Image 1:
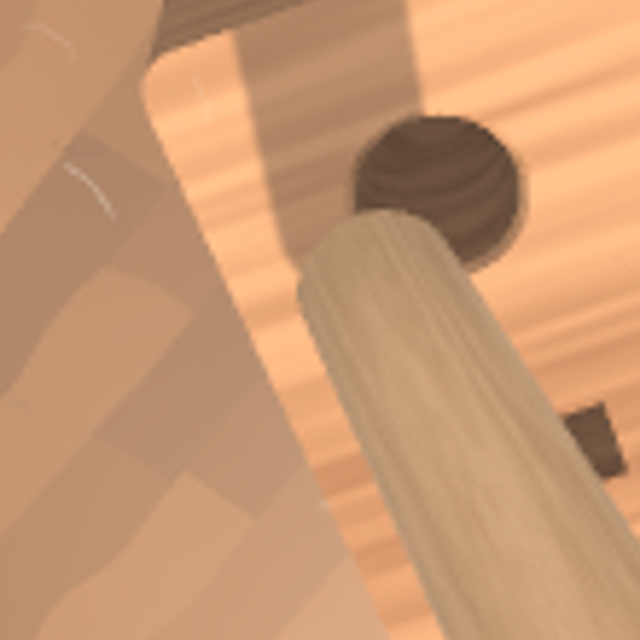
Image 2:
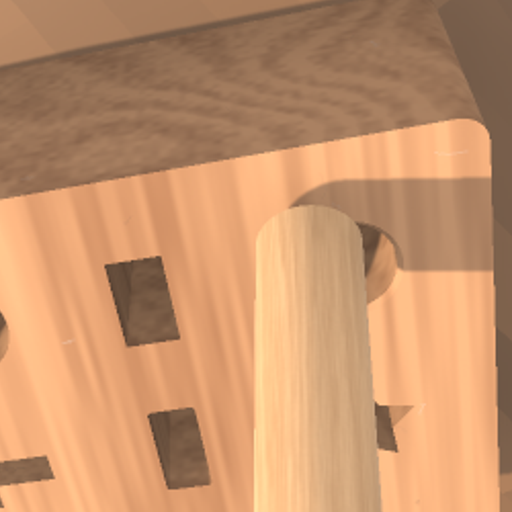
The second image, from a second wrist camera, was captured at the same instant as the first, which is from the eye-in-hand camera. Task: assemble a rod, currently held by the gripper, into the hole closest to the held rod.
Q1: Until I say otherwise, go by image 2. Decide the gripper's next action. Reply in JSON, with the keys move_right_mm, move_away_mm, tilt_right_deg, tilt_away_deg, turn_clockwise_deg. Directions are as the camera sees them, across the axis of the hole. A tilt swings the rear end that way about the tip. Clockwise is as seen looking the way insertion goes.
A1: {"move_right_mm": 5.0, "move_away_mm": 8.8, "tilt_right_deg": 5, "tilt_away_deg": -11, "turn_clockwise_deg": 0}
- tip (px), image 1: [377, 285]
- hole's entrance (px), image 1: [438, 197]
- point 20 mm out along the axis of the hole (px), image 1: [451, 280]
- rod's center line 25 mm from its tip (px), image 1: [441, 402]
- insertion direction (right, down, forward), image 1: [-0.10, -0.46, 0.88]
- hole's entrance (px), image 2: [345, 271]
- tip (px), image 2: [308, 245]
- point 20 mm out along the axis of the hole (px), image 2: [358, 344]
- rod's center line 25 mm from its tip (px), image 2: [312, 365]
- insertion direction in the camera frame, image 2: [0.04, -0.64, 0.77]
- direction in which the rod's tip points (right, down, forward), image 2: [0.08, -0.78, 0.62]
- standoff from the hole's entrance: 4.1 mm
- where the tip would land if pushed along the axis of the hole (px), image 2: [306, 231]
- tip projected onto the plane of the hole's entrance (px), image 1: [376, 268]
